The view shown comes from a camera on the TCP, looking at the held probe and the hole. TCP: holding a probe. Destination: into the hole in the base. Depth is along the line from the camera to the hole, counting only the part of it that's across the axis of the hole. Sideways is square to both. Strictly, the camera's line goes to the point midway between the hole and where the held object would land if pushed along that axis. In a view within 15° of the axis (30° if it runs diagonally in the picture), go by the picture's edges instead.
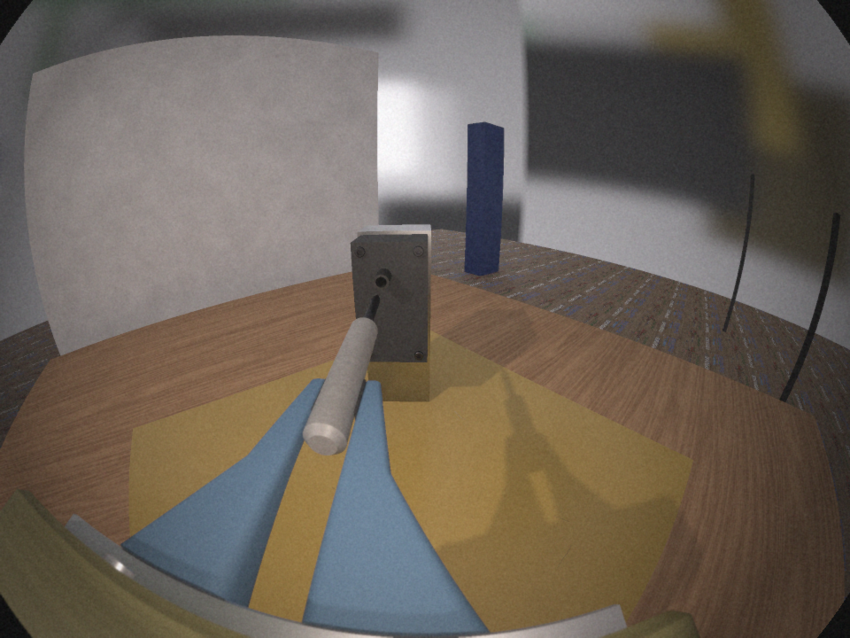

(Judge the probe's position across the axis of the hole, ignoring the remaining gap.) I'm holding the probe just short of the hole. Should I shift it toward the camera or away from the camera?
I should shift it toward the camera.
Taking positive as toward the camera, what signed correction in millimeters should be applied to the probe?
+2.7 mm
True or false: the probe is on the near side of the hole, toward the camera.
False
